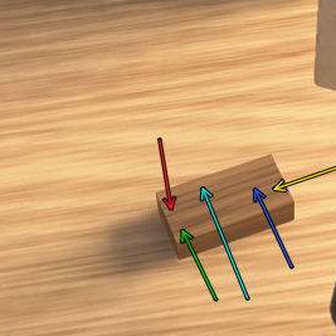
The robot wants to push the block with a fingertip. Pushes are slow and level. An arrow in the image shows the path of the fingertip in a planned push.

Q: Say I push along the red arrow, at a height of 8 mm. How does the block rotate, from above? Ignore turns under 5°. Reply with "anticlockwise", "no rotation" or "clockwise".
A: anticlockwise
